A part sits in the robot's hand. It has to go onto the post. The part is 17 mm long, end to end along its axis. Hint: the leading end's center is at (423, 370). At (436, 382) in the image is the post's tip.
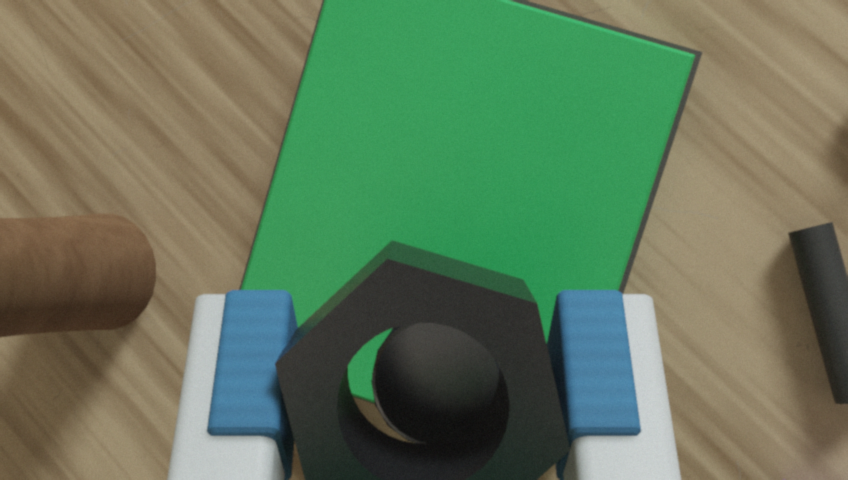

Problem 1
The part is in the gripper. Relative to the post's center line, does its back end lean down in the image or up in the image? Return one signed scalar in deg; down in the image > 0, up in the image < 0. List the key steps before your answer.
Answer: Leading end at (423, 370)
10 mm back along its center line: (423, 390)
If it were straight, that would be at (415, 385)
The difference has a component of 4.8 px down in the image
At about 7.79 px/mm, that's 4.8 / 7.79 = 0.6 mm
Its back end leans asin(0.6 / 10) = 3° that way, so its leading end points up in the image
So: 3
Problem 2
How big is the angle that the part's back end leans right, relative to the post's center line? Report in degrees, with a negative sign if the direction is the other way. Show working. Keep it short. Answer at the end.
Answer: Leading end at (423, 370)
10 mm back along its center line: (423, 390)
If it were straight, that would be at (415, 385)
The difference has a component of 8.1 px right
At about 7.85 px/mm, that's 8.1 / 7.85 = 1.0 mm
Its back end leans asin(1.0 / 10) = 6° that way, so its leading end points left
So: 6
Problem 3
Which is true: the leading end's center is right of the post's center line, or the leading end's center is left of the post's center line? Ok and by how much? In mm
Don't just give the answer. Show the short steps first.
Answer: Leading end at (423, 370), post at (436, 382)
Gap along the axis ≈ 8.1 mm
Pushed straight on, it lands at (429, 359)
Its miss has a component of 7.6 px left
Scale that way ≈ 6.88 px/mm
Offset = 7.6 / 6.88 = 1.1 mm
So: 1.1 mm left
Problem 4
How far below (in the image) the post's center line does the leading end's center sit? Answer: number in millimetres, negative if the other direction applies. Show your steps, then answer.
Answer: Leading end at (423, 370), post at (436, 382)
Gap along the axis ≈ 8.1 mm
Pushed straight on, it lands at (429, 359)
Its miss has a component of 23.4 px up in the image
Scale that way ≈ 6.83 px/mm
Offset = 23.4 / 6.83 = 3.4 mm
So: -3.4
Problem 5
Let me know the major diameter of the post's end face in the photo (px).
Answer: 125
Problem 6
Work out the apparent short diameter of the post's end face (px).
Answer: 122
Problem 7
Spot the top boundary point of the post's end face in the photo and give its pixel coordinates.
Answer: (436, 320)
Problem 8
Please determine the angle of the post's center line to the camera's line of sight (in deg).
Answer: 13
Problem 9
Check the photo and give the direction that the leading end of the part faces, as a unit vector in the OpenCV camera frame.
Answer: [0.00, -0.13, 0.99]
